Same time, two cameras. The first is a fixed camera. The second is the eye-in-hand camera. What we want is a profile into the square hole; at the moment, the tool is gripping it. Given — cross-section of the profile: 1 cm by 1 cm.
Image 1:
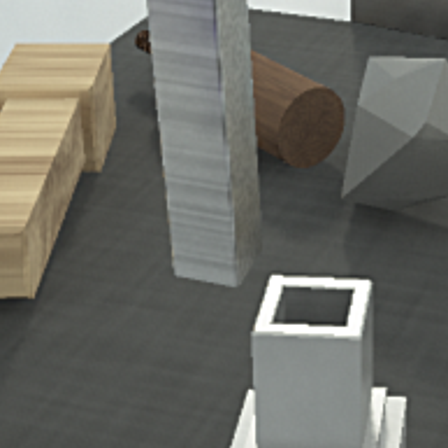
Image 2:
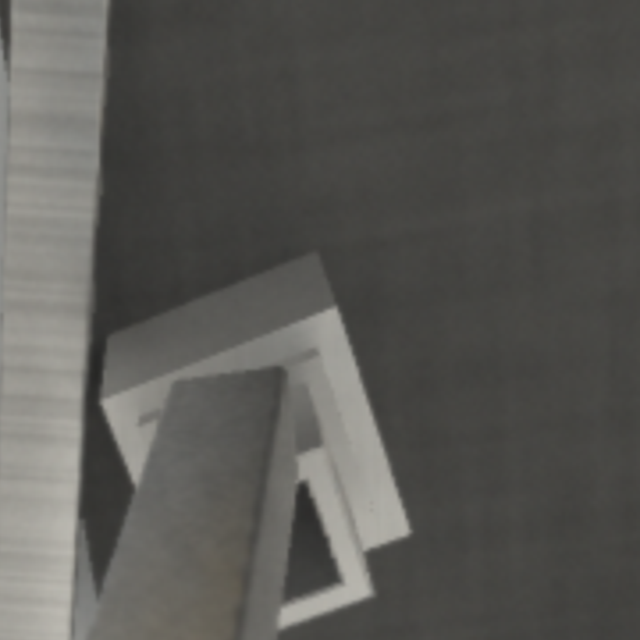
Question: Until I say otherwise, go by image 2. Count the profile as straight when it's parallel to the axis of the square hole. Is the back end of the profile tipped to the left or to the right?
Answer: left
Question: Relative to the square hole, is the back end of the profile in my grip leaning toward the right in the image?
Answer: No
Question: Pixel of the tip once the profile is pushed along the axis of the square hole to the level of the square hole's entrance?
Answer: (232, 410)
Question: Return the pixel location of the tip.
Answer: (235, 430)
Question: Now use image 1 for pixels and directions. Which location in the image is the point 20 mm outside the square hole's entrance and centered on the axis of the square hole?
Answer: (311, 182)
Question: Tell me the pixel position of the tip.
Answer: (219, 260)
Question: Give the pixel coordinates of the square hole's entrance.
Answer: (313, 305)
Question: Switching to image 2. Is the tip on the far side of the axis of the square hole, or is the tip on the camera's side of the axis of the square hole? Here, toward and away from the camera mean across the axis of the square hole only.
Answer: Camera's side
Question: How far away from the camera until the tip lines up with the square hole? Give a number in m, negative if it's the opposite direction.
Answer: +0.0138
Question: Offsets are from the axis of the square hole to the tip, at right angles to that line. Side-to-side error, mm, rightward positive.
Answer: -1.7 mm
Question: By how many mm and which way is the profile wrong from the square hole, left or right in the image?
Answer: 1.7 mm left
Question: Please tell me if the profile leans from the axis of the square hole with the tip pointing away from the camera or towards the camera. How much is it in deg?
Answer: Towards, 2 degrees
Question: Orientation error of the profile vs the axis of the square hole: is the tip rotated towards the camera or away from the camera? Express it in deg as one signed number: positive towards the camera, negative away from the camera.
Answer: +2
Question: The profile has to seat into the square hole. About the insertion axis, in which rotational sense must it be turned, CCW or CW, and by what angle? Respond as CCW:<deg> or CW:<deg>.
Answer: CCW:12
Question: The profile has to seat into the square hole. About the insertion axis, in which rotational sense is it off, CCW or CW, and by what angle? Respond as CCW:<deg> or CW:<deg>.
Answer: CW:12
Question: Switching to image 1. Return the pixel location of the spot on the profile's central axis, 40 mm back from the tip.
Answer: (198, 13)
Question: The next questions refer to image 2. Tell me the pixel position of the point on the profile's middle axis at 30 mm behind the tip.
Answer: (202, 574)
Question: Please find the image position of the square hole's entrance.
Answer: (270, 553)
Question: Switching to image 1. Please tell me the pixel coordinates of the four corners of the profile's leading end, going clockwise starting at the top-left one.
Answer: (201, 235), (264, 246), (237, 287), (172, 275)
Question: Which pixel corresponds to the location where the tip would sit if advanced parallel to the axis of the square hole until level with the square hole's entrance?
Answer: (220, 296)
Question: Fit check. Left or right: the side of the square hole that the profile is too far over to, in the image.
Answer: Left
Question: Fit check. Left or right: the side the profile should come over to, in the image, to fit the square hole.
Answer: Right
